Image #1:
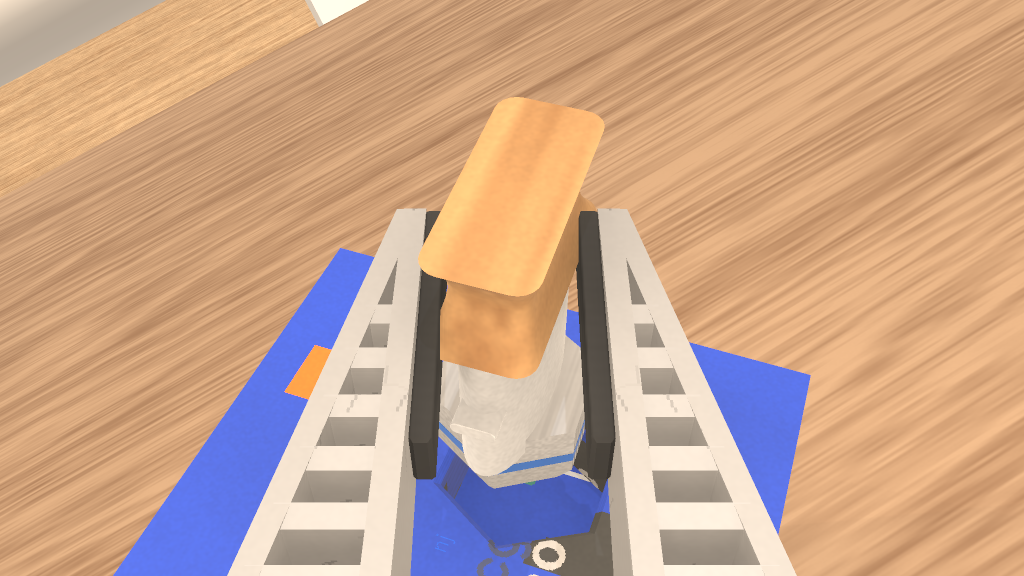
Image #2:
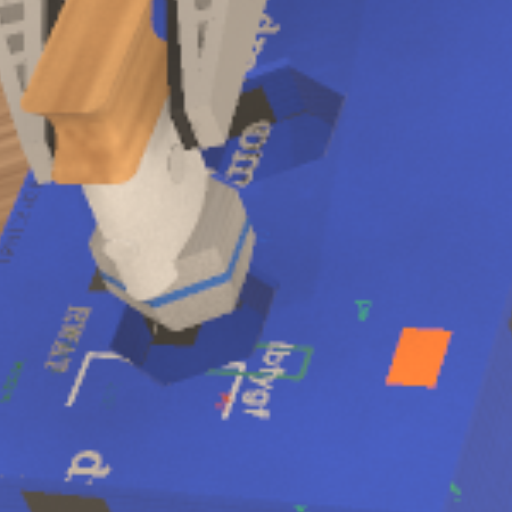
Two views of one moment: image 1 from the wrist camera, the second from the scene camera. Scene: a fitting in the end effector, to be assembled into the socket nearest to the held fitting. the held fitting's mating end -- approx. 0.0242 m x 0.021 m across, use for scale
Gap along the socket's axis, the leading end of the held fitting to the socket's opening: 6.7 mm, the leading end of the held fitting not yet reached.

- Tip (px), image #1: [514, 436]
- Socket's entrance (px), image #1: [528, 468]
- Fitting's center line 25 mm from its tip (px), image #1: [515, 334]
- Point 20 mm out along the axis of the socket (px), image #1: [532, 387]
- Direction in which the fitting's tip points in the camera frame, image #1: [-0.01, 0.65, 0.76]
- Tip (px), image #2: [191, 288]
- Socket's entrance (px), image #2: [189, 314]
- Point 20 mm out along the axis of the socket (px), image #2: [150, 228]
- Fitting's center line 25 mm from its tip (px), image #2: [143, 172]
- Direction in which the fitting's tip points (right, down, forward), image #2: [0.39, 0.79, 0.48]
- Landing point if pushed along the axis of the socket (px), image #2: [204, 316]
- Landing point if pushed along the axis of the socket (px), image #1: [513, 461]
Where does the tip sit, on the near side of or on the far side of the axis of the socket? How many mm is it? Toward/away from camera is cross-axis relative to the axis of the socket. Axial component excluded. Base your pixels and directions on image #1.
Far side, 1.1 mm
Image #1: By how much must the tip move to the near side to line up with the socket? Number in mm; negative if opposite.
+1.1
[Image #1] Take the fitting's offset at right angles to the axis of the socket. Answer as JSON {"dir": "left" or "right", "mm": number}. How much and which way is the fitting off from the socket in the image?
{"dir": "left", "mm": 2.4}
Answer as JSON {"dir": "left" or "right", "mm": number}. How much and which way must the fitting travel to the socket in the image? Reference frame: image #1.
{"dir": "right", "mm": 2.4}
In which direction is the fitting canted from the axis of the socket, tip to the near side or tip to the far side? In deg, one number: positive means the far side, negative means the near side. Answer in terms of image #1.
+3.3
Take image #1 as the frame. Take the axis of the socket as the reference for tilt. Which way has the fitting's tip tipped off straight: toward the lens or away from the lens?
Away from the lens, by 3.3°.
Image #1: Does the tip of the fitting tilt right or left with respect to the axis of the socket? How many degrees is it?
Right, 0.4 degrees
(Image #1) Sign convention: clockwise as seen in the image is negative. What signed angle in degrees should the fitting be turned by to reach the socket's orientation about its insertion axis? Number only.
-2.0
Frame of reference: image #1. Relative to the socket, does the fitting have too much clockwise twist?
No.
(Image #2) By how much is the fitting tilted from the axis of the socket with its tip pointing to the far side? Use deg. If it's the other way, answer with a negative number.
-3.1
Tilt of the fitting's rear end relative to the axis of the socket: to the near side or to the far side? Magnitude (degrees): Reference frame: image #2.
Far side, 3.1 degrees
